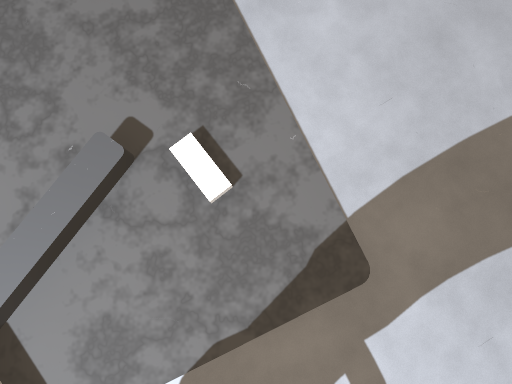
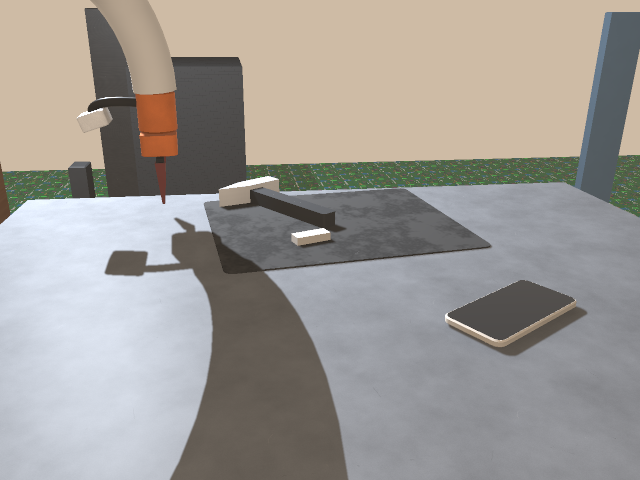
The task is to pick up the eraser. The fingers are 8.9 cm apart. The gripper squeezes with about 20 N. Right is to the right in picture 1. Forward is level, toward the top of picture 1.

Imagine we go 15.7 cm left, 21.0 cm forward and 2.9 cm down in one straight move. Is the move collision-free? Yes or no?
No
